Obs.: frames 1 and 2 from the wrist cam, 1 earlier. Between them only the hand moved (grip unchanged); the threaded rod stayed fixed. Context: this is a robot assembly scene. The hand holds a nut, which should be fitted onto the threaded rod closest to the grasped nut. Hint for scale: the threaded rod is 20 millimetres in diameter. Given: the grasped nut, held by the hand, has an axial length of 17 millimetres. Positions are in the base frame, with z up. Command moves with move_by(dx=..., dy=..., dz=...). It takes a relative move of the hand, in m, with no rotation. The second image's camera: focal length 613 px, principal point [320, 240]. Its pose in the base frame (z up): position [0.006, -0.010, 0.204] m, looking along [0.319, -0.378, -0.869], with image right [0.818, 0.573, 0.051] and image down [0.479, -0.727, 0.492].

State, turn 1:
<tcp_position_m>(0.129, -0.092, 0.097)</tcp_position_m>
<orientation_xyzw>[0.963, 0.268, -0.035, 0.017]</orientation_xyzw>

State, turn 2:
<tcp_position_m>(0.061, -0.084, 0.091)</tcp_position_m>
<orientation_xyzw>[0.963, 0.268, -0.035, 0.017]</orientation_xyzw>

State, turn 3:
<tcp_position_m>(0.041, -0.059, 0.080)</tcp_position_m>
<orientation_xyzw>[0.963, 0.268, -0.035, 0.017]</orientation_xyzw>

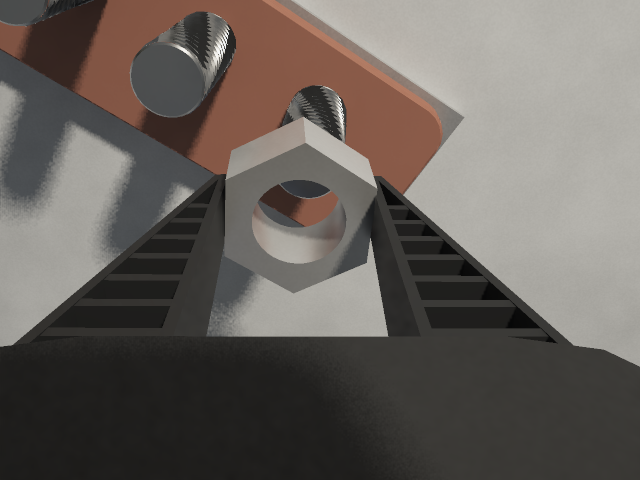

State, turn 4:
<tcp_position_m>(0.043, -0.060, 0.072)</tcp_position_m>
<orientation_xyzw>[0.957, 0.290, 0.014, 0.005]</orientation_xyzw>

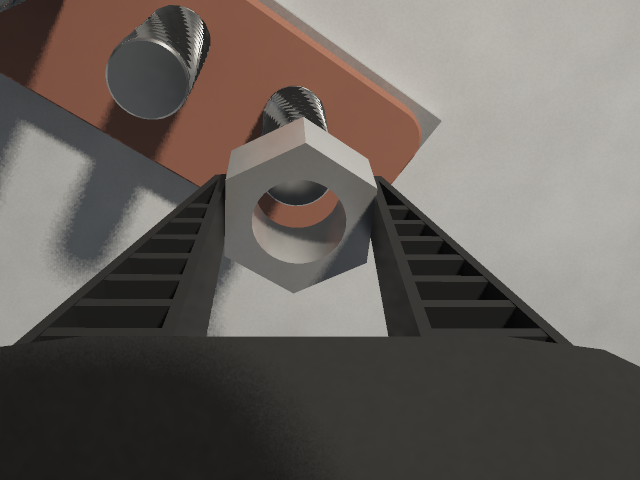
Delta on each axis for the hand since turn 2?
(-0.018, 0.024, -0.019)

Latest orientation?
[0.957, 0.290, 0.014, 0.005]

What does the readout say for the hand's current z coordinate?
0.072
